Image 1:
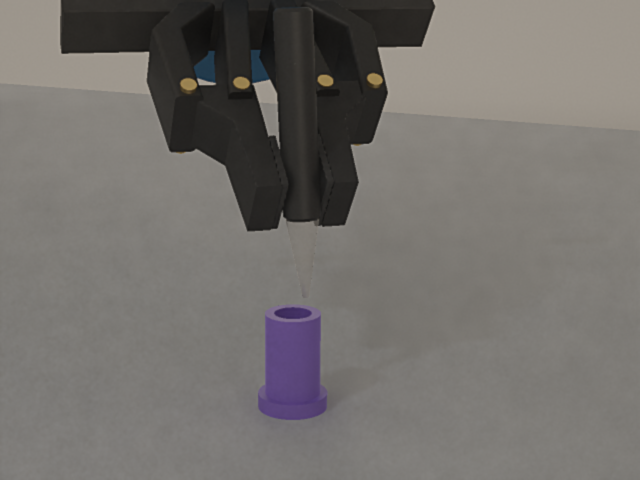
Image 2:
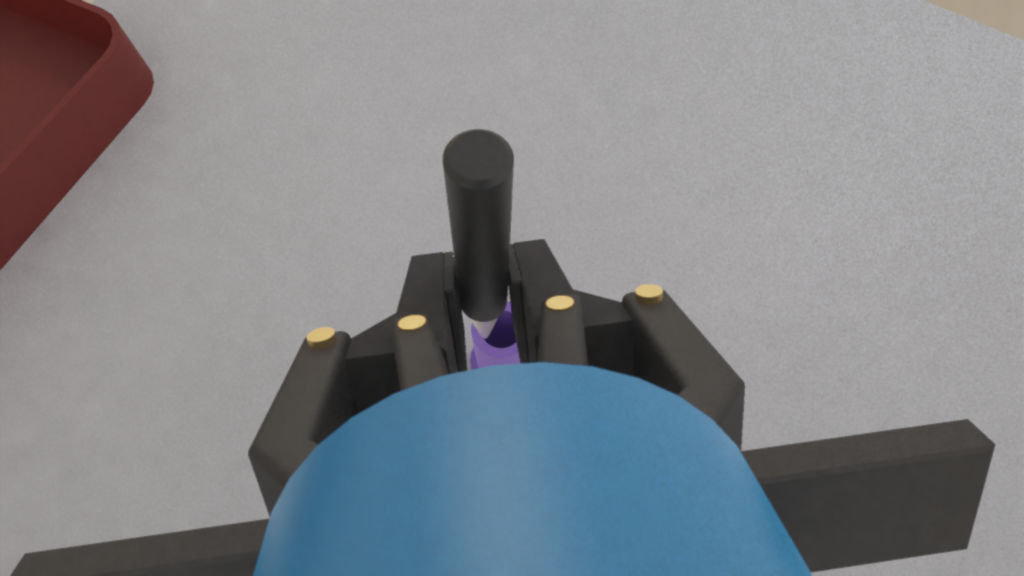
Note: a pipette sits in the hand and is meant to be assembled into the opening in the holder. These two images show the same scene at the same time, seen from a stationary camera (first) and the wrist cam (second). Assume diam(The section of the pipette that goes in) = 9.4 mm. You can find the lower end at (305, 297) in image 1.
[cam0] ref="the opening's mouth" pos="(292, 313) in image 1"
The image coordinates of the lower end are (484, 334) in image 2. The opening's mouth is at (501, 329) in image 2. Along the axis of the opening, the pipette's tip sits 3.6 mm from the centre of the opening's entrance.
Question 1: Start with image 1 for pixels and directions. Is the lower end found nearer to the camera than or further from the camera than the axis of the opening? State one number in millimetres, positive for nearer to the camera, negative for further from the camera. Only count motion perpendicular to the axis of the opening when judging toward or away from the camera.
-3.5
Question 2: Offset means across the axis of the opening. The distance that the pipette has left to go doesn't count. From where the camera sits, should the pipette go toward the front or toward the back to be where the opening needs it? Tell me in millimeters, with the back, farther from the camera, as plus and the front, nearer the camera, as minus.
-3.5 mm
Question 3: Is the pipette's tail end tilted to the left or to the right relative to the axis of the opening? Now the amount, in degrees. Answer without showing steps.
left, 3°
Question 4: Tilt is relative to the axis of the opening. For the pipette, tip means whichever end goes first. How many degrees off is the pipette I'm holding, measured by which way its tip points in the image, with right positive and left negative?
3°
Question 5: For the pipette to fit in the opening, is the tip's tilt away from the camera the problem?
No
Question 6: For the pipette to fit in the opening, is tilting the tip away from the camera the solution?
Yes
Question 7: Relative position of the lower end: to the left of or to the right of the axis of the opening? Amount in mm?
right, 3.6 mm
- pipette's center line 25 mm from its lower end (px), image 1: (301, 210)
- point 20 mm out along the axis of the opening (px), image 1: (293, 243)
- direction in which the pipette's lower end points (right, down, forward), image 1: [0.04, 0.97, 0.23]
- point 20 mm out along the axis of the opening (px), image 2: (498, 297)
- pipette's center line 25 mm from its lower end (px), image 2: (483, 297)
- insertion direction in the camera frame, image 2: [0.02, 0.42, 0.91]
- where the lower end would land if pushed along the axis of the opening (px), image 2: (485, 339)
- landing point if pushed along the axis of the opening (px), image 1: (305, 309)
